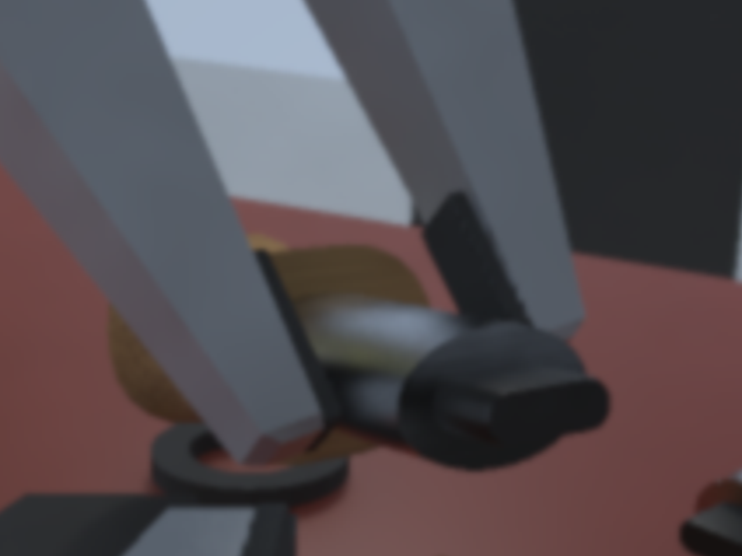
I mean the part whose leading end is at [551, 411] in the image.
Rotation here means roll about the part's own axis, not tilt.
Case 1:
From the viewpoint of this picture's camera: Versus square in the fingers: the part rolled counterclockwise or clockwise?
clockwise
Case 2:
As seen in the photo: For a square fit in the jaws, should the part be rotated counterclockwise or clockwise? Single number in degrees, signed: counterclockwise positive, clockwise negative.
10
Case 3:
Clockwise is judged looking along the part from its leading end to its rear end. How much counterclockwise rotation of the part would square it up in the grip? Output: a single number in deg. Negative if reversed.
10
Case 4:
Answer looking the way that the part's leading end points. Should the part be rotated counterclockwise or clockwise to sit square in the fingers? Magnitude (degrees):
10 degrees clockwise
